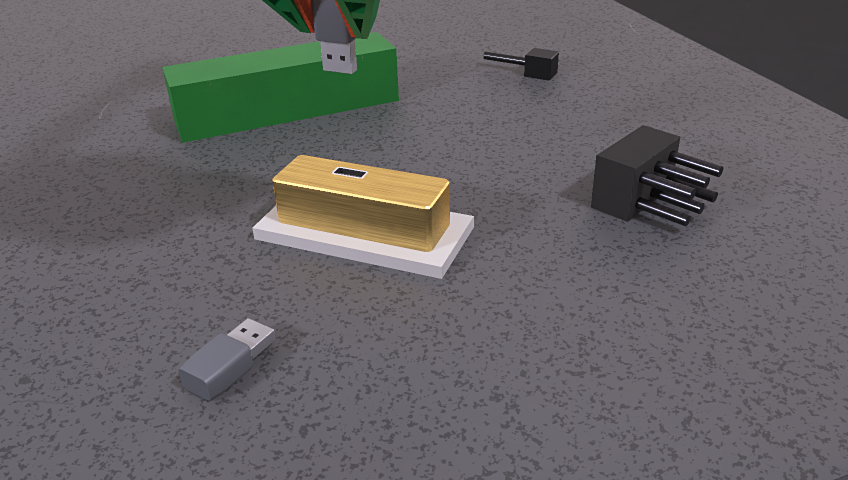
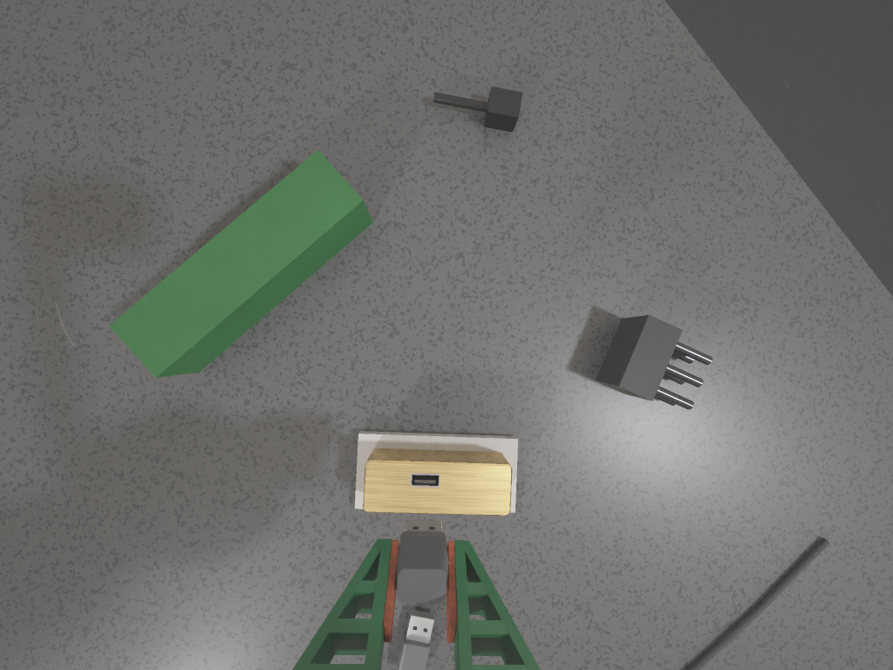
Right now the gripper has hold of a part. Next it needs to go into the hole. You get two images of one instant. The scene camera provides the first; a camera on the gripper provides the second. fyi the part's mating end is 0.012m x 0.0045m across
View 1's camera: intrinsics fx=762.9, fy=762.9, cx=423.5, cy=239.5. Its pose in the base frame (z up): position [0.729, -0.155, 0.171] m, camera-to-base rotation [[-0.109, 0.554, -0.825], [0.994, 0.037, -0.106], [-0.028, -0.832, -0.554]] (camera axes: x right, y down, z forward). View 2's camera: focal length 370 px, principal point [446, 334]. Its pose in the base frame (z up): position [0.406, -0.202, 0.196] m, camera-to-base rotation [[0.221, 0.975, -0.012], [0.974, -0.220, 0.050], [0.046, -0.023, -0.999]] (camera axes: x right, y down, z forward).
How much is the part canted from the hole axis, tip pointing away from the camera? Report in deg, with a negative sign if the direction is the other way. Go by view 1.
0.1

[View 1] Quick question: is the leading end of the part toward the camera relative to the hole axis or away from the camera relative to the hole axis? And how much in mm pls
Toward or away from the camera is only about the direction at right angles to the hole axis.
0 mm
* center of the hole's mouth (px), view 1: [349, 172]
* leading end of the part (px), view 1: [340, 70]
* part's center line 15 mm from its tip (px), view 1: [336, 30]
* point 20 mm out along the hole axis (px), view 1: [345, 126]
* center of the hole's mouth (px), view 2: [425, 480]
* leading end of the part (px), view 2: [423, 526]
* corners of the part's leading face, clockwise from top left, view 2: [406, 519], [441, 520], [441, 533], [405, 532]
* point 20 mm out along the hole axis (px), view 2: [424, 498]
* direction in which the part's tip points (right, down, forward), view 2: [-0.05, 0.02, 1.00]
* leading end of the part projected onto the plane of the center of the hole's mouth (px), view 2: [425, 480]
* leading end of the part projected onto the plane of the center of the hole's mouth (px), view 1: [349, 172]

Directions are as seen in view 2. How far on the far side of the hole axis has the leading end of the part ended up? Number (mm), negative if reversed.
0
